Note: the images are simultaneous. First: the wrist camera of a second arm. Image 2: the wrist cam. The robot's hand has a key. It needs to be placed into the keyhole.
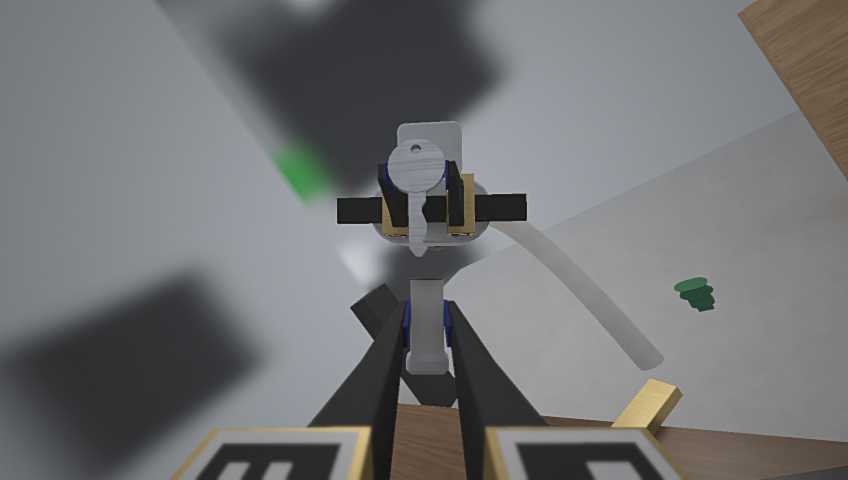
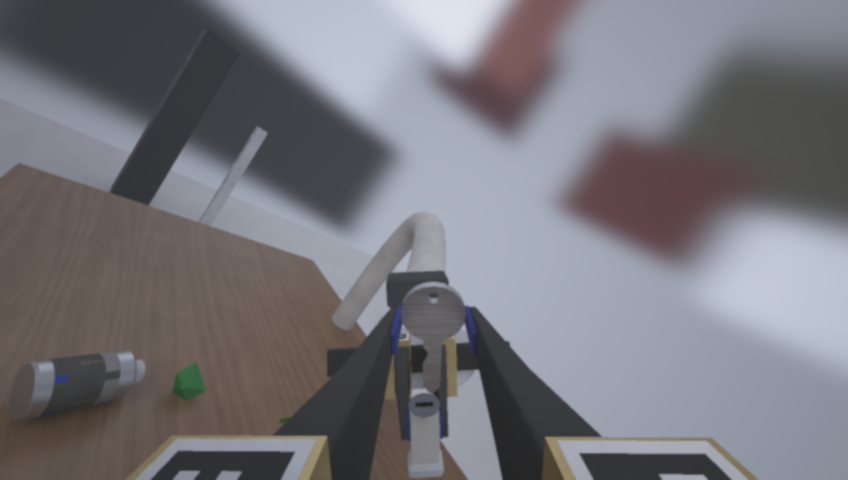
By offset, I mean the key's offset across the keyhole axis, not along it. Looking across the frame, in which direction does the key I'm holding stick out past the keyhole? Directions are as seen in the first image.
To the left.
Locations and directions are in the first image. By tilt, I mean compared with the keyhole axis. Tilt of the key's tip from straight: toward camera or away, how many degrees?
Toward, 8°
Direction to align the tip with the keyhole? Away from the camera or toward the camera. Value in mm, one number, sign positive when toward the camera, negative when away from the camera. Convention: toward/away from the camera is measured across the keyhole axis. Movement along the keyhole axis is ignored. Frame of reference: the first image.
2
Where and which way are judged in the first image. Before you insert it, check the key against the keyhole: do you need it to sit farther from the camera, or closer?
Closer
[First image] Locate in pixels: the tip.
(418, 256)
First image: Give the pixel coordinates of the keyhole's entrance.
(426, 278)
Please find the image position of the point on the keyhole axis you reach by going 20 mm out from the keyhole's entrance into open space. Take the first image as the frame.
(426, 222)
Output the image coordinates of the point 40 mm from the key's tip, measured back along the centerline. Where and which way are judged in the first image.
(416, 155)
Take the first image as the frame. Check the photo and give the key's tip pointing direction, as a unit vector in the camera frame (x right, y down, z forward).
[0.03, 0.98, -0.21]
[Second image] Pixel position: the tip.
(431, 390)
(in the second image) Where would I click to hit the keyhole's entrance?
(424, 404)
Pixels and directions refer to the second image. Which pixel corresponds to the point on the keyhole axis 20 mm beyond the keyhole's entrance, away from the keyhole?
(423, 359)
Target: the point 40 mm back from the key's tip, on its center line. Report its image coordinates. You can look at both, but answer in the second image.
(433, 300)
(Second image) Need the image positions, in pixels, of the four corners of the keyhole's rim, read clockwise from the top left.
(415, 402), (432, 401), (433, 406), (415, 407)
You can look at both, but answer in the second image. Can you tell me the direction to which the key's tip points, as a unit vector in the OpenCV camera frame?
[-0.01, 0.94, 0.35]
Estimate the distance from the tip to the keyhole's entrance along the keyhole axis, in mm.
8 mm
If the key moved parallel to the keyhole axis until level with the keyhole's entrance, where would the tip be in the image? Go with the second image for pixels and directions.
(431, 407)
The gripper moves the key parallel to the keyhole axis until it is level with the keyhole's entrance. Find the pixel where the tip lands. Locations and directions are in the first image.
(419, 278)
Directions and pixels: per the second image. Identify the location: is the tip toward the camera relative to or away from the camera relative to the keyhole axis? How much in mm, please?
Toward, 2 mm
